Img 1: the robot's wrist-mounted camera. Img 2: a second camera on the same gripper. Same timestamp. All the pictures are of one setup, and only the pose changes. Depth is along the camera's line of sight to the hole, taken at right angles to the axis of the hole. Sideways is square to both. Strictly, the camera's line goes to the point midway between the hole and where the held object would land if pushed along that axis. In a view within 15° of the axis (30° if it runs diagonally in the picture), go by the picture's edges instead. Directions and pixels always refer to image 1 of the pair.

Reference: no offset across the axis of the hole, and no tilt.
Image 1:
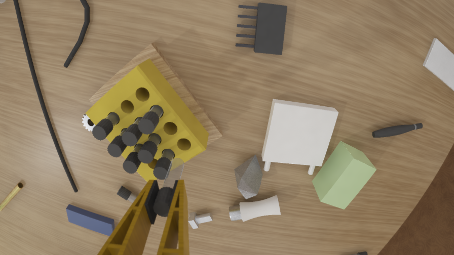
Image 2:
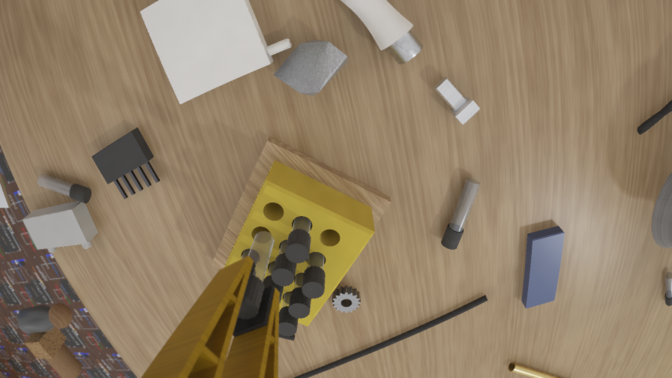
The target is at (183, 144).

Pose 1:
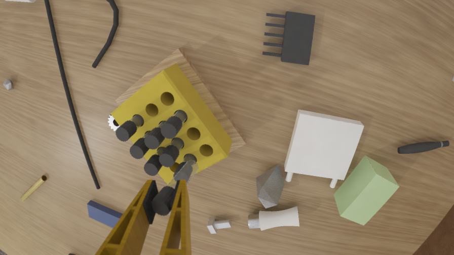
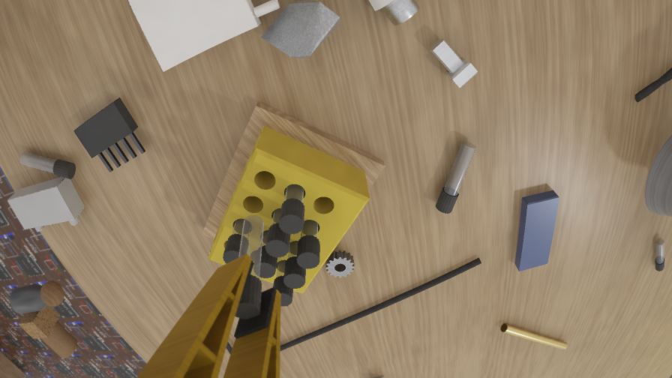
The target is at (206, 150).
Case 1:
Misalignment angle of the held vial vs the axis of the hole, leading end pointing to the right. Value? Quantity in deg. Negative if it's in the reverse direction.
8
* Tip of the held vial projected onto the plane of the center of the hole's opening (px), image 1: (202, 146)
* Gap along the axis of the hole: 29.3 mm

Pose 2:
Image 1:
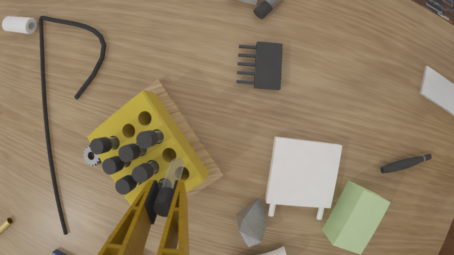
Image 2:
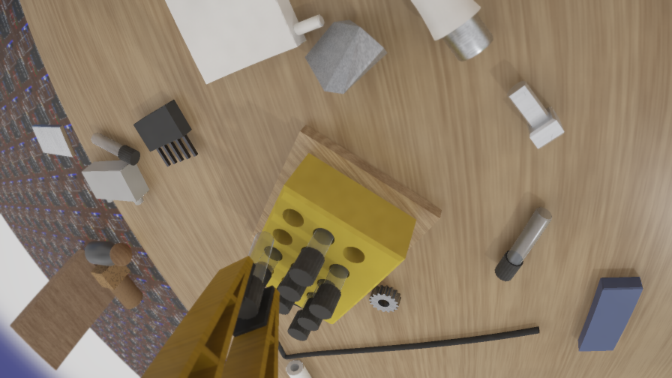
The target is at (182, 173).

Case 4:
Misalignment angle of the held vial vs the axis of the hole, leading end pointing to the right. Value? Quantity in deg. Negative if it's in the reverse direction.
-2
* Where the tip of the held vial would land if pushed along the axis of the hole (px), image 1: (181, 159)
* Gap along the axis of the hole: 13.0 mm

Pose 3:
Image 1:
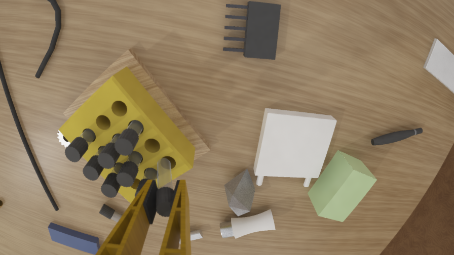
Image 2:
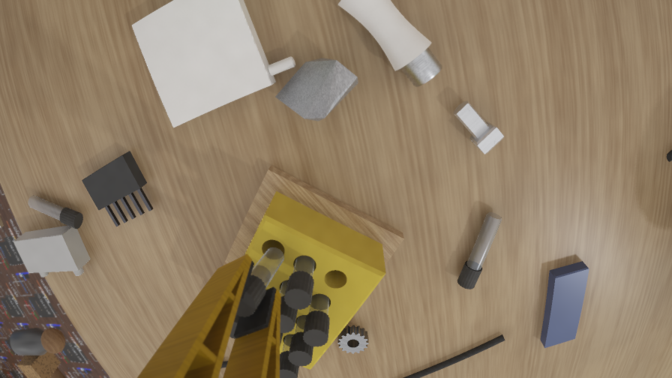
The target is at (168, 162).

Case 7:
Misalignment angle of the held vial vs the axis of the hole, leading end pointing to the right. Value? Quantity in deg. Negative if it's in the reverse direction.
-10
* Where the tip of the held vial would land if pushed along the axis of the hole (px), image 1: (164, 162)
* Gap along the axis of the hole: 1.0 mm
